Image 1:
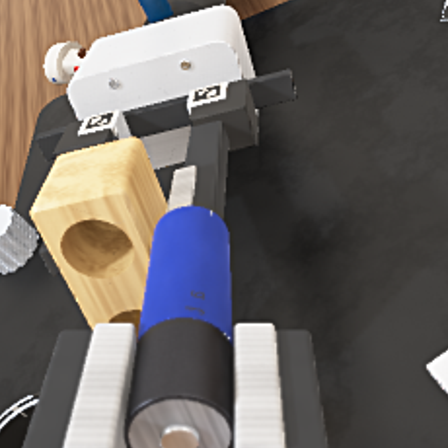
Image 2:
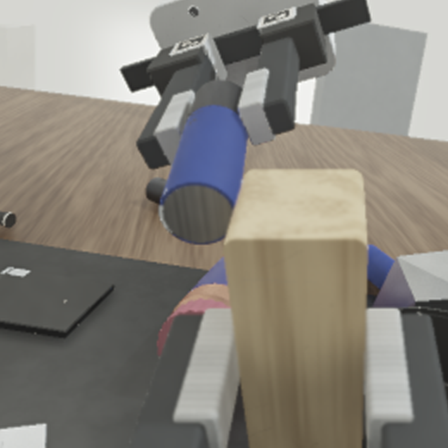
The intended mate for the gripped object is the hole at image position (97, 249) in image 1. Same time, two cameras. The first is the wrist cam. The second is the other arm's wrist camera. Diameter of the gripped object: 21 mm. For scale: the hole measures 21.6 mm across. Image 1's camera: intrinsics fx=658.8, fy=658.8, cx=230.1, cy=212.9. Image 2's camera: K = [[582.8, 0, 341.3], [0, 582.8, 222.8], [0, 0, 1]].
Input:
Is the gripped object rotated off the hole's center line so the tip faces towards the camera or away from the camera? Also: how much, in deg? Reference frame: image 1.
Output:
away, 5°
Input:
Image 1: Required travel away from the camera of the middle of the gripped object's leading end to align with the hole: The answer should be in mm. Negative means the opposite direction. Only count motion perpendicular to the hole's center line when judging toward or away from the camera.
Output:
15.8
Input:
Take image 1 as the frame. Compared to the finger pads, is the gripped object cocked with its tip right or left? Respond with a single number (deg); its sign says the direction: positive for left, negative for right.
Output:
1
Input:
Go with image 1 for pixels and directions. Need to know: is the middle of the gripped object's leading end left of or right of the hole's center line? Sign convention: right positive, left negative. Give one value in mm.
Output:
25.2
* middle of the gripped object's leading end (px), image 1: (191, 238)
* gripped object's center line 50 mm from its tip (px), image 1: (184, 362)
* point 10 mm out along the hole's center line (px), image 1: (90, 271)
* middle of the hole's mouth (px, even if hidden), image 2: (306, 228)
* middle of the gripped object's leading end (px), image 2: (198, 215)
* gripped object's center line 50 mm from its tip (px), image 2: (217, 131)
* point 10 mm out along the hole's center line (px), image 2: (308, 208)
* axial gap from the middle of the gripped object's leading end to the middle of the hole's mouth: 5.4 mm
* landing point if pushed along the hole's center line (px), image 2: (193, 226)
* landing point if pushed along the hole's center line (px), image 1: (192, 226)
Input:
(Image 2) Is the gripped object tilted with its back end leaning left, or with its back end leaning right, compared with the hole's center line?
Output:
left
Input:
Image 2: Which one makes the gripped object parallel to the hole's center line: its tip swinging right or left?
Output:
left
